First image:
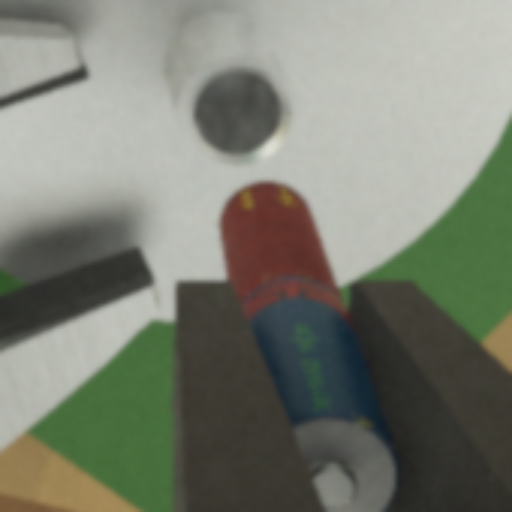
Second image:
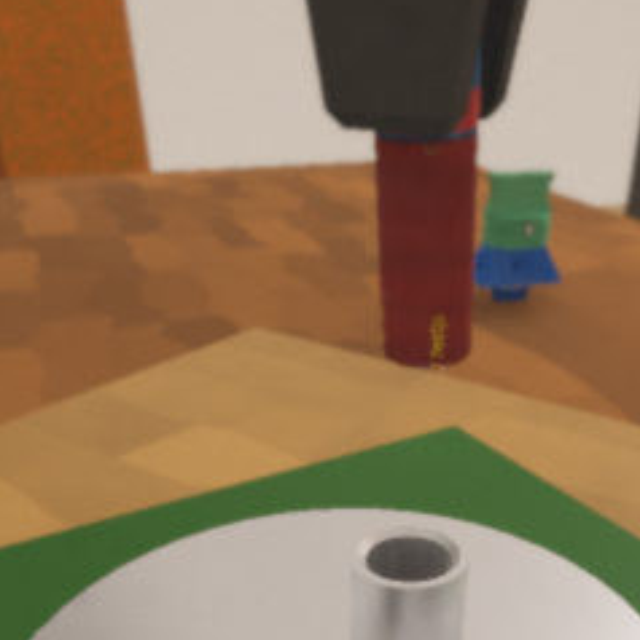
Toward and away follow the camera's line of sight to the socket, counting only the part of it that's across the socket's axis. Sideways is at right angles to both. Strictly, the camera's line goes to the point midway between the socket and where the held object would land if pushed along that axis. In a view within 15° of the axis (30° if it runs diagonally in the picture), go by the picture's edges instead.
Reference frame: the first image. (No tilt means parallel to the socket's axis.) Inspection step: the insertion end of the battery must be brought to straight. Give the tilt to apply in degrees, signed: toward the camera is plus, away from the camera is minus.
2.3°

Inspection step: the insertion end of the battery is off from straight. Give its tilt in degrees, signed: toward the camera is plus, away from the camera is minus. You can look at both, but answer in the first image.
-2.3°

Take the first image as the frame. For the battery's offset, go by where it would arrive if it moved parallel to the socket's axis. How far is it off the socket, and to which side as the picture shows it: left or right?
1.6 mm to the left

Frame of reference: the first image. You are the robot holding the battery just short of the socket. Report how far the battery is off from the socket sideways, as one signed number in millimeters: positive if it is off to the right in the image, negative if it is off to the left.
-1.6 mm

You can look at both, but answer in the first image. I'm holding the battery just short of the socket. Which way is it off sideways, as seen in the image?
Left.

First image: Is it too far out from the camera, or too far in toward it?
Too far out from the camera, 1.4 mm.

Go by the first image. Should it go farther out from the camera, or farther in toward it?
Farther in toward the camera, 1.4 mm.

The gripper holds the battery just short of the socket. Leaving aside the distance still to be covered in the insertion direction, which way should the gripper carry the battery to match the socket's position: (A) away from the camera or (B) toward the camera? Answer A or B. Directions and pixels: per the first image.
B

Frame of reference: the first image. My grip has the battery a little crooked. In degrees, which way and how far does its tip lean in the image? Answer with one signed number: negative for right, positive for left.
-2.7°

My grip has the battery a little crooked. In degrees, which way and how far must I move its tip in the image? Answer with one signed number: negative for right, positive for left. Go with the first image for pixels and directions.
2.7°

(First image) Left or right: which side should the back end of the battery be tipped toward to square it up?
Right
